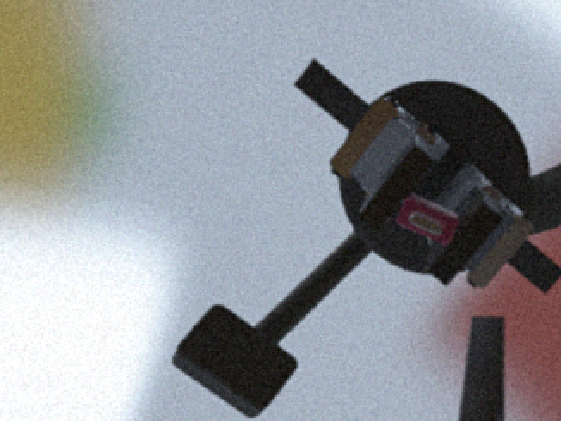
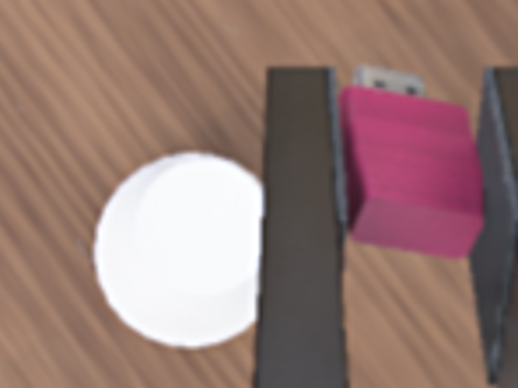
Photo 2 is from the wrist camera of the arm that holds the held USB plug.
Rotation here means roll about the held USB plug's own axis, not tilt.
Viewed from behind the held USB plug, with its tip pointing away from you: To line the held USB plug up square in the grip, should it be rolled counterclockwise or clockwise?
counterclockwise

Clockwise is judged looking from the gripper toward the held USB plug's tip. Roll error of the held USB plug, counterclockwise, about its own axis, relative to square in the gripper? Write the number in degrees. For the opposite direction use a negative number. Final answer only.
-16
